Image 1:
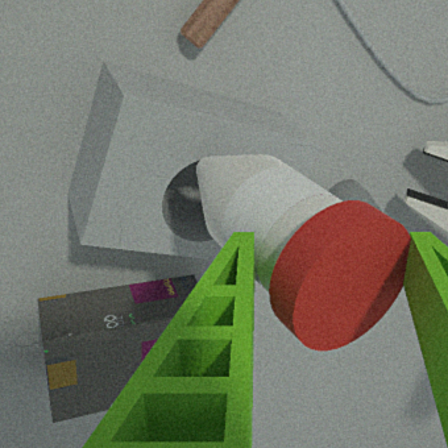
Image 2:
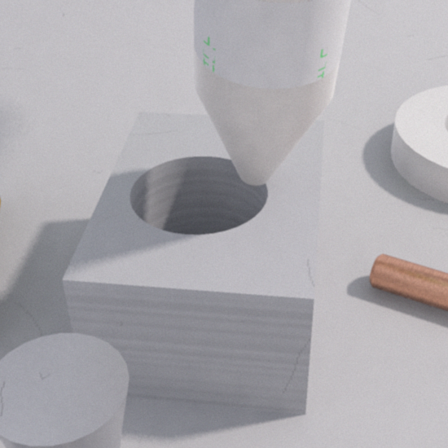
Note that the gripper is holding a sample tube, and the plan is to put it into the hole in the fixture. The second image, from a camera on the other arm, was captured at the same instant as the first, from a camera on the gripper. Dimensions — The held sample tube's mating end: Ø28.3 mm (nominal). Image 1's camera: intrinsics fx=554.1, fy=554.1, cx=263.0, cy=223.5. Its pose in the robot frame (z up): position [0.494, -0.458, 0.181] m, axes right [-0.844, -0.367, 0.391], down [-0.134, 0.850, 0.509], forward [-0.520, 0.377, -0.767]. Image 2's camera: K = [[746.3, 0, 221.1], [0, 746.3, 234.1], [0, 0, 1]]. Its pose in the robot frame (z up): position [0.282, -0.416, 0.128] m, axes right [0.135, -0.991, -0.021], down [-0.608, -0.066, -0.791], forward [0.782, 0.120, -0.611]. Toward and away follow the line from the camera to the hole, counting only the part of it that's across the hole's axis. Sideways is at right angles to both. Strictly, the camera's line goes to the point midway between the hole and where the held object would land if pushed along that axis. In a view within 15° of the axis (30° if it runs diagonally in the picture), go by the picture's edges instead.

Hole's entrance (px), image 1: (208, 201)
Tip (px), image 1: (206, 167)
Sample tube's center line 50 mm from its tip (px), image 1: (304, 245)
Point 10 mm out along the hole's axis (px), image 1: (218, 216)
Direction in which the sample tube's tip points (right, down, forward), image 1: [-0.55, -0.45, 0.70]
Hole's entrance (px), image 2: (198, 192)
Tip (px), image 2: (255, 174)
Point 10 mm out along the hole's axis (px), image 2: (197, 154)
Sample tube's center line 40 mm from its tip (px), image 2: (270, 16)
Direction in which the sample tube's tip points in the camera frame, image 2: [-0.04, 0.68, 0.73]
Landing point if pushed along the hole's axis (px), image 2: (255, 181)
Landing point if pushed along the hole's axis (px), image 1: (204, 164)

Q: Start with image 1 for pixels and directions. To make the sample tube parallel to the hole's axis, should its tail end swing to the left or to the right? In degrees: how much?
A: Left, 9°

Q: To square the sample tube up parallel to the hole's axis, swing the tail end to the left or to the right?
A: Left

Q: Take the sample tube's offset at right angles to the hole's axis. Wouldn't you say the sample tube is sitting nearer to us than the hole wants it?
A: Yes
